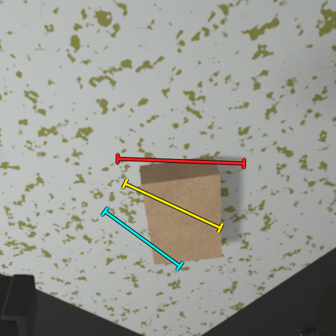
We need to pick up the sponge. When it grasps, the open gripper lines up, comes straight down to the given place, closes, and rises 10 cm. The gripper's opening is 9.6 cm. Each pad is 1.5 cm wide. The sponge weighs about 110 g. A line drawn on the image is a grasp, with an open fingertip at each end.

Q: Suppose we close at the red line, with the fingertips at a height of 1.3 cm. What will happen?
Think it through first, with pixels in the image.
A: Open fingertips: (117, 158) and (243, 163)
Way in: clear.
The fingers overlap it by 1.2 cm from their tips.
They meet a corner or a slope.
That's too steep for friction to hold.
Answer: It slips out as the fingers close.
